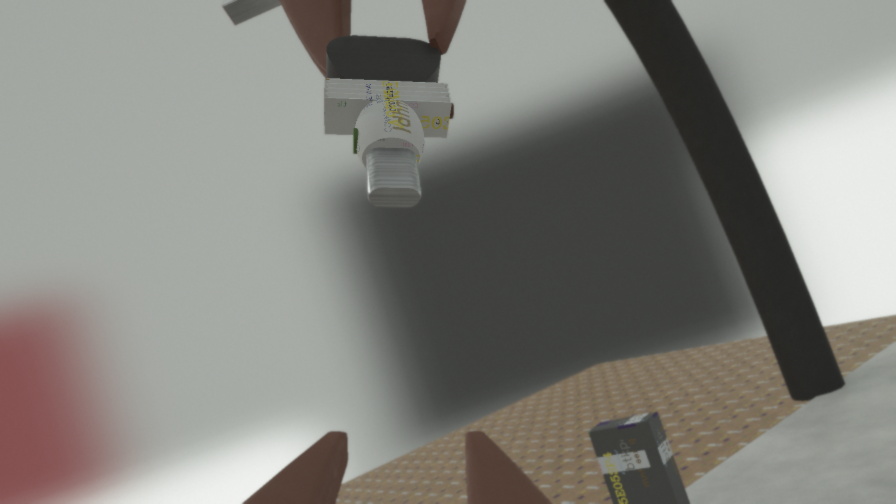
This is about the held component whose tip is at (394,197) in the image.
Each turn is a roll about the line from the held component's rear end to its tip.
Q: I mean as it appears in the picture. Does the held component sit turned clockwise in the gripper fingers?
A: Yes
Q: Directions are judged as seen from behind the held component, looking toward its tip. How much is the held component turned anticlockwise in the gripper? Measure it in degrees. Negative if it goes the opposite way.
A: 28
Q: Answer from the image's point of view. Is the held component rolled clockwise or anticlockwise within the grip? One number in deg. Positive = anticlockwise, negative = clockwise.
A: -28
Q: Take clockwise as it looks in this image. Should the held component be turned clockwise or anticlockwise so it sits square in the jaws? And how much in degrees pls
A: Anticlockwise, 28 deg
